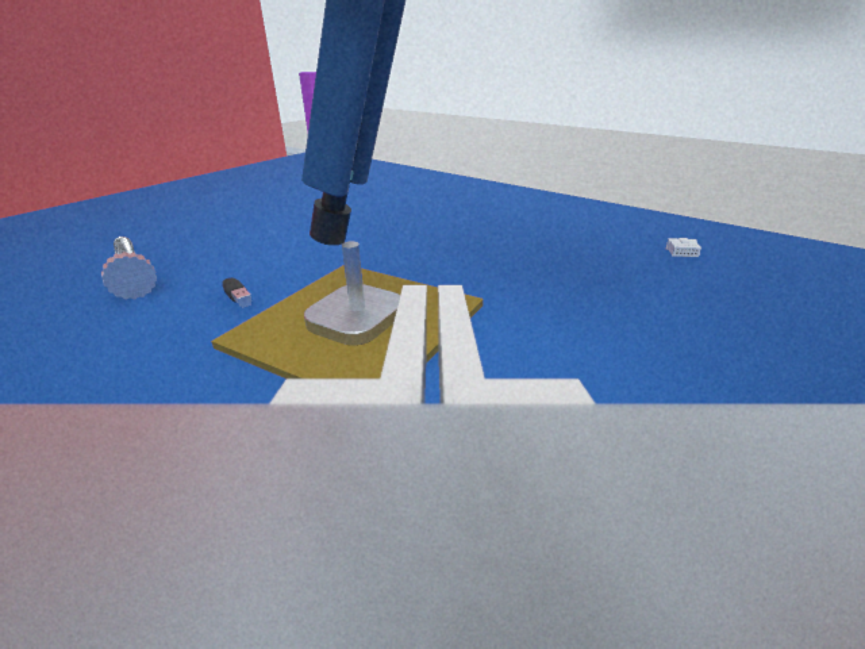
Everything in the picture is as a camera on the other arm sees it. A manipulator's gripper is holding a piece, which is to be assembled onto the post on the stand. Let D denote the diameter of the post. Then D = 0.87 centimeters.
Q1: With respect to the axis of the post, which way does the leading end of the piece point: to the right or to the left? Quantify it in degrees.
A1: left, 16°

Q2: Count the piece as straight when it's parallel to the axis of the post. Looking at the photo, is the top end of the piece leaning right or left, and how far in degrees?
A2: Right, 16°

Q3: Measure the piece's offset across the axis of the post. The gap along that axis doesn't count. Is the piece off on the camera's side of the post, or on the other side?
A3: the other side

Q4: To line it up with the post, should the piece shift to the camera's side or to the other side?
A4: the camera's side

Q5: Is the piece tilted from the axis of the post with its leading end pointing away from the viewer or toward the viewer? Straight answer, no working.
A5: away
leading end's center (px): (327, 237)
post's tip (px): (350, 244)
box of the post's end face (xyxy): [341, 241, 358, 247]
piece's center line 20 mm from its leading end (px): (334, 200)
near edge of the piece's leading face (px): (327, 245)
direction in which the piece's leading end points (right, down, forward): [-0.28, 0.79, 0.55]
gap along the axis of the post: 2.8 mm
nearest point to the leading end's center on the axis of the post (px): (349, 239)
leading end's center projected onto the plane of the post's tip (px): (328, 242)
